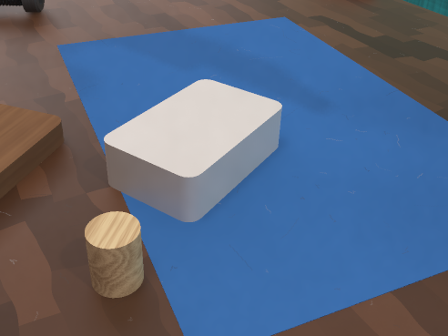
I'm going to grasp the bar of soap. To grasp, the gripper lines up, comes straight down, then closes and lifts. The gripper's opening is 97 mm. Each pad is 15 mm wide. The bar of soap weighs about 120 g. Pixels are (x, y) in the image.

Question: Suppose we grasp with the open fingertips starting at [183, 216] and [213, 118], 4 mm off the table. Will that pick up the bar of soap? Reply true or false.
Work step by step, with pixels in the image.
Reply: Way in: a finger hits the bar of soap at [228, 87].
Answer: false
